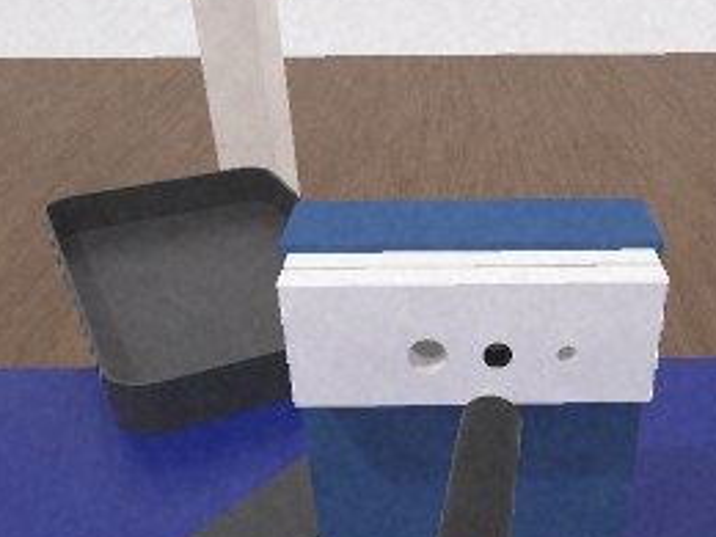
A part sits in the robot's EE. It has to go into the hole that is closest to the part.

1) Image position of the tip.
(494, 396)
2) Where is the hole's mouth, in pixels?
(497, 355)
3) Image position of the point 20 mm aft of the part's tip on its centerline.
(486, 453)
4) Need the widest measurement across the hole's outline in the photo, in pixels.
28
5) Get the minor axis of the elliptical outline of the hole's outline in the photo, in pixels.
24
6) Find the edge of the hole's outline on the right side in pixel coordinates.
(511, 354)
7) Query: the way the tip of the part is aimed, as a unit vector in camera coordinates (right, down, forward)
[0.10, -0.56, 0.82]
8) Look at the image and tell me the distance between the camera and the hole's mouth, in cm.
19.5 cm
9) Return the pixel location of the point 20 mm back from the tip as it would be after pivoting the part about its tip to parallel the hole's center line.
(499, 453)
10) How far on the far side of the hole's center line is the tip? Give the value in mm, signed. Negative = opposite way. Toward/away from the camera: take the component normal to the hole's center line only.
0.3
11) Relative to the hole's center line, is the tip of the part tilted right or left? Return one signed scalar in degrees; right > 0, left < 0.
7
